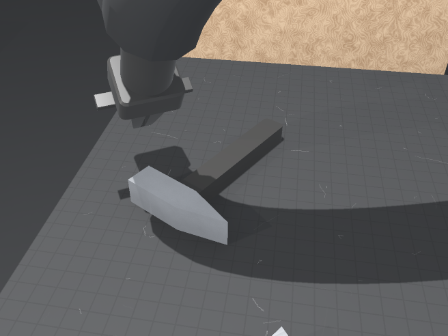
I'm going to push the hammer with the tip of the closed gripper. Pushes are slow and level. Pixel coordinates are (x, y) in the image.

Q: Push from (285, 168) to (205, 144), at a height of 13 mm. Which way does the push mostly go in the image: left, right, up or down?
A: left

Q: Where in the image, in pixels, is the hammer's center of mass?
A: (178, 198)

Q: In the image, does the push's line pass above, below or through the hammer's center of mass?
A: Above it

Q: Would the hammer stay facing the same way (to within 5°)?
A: No.
